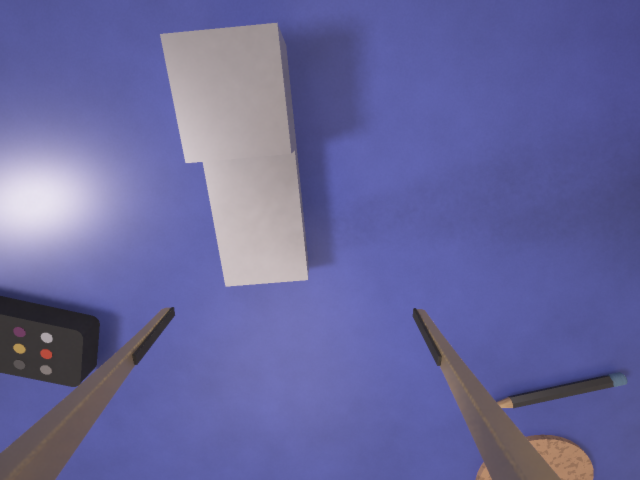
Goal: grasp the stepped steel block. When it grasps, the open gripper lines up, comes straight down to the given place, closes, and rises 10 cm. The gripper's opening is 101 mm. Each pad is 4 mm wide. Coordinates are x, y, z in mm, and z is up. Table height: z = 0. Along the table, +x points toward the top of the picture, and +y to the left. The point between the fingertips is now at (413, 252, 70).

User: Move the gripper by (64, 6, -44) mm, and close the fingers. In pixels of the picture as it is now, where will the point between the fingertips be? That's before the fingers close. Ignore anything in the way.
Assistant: (284, 149)

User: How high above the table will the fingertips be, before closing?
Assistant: 26 mm

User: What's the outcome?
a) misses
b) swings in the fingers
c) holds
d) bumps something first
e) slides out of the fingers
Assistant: c
